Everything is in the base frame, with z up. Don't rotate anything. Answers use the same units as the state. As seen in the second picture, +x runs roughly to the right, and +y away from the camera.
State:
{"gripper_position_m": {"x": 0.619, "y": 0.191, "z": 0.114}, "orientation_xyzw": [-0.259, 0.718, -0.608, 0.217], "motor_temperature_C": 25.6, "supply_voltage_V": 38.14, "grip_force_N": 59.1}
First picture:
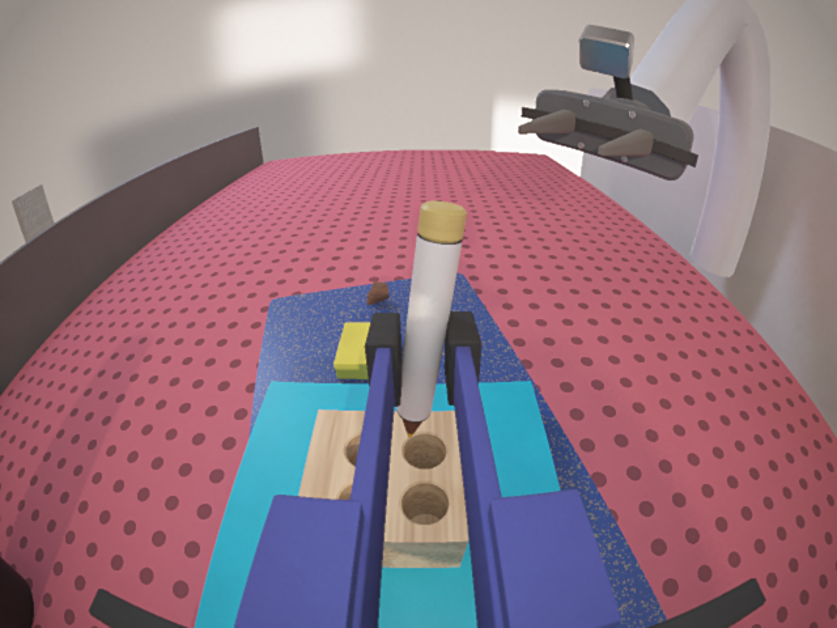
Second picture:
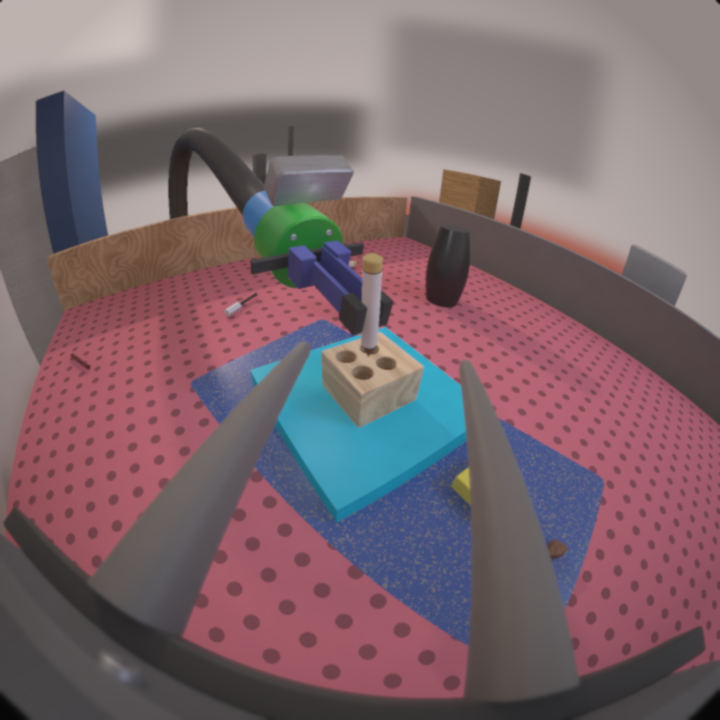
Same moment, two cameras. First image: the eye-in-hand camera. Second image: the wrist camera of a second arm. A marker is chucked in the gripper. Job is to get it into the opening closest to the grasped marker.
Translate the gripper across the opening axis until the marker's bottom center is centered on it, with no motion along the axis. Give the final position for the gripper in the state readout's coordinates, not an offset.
{"x": 0.616, "y": 0.186, "z": 0.114}
